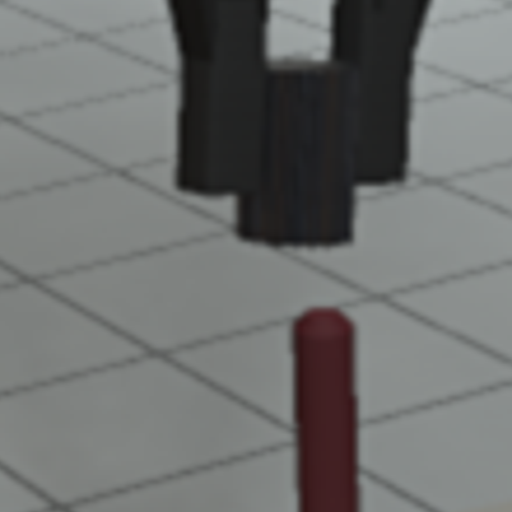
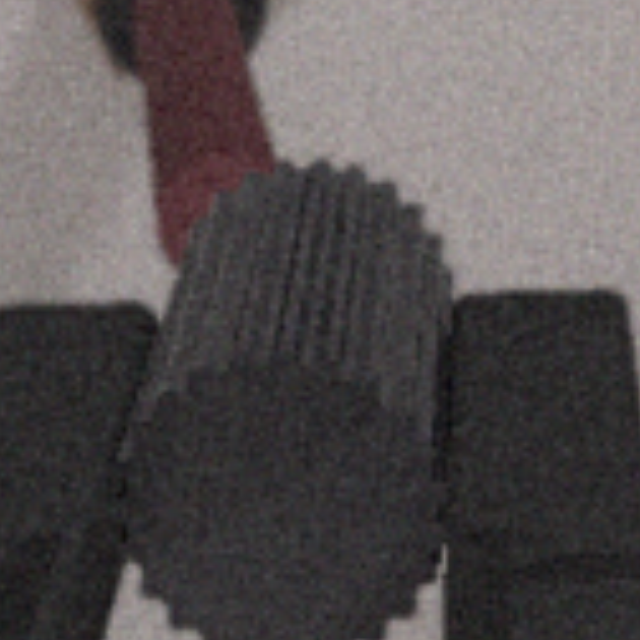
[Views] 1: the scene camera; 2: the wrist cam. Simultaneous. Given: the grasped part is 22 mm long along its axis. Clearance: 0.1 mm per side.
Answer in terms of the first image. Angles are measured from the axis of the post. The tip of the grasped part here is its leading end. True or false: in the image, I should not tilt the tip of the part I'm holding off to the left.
True

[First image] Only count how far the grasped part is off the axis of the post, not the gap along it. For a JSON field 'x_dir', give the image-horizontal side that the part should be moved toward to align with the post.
right

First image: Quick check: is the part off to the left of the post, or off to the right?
It's off to the left.

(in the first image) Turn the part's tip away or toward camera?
away

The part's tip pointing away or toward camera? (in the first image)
toward

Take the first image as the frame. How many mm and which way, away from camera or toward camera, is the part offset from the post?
2 mm toward the camera.

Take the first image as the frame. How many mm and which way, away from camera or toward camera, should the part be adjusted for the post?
2 mm away from the camera.
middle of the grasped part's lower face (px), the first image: (293, 238)
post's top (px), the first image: (322, 312)
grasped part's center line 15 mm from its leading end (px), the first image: (299, 119)
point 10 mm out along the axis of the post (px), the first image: (320, 238)
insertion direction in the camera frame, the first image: [0.09, 0.95, 0.31]
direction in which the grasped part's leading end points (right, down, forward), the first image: [-0.02, 0.99, 0.15]
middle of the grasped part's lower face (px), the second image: (316, 291)
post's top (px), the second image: (225, 231)
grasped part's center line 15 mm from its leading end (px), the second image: (293, 434)
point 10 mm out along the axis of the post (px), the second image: (237, 289)
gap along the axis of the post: 1.1 cm
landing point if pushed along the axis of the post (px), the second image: (297, 227)
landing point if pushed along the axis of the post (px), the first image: (296, 320)
